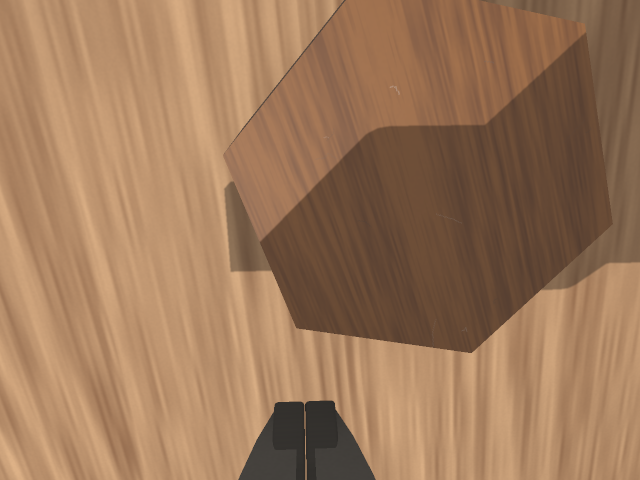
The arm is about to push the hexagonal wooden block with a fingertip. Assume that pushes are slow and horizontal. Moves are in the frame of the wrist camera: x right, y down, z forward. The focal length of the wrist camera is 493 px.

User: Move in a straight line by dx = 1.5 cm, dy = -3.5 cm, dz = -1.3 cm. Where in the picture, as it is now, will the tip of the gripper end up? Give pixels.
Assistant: [373, 269]

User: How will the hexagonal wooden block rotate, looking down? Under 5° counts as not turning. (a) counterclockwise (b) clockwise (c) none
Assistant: c
